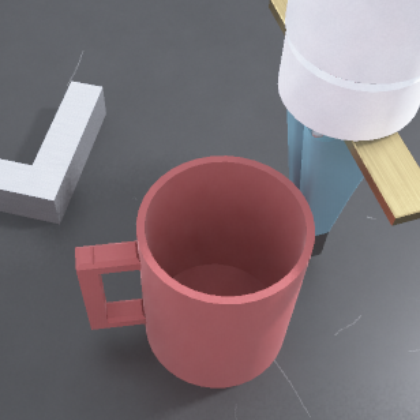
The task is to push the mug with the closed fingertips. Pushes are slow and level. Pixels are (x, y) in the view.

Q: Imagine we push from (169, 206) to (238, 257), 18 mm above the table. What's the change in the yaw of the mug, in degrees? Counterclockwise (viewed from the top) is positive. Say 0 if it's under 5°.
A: -29
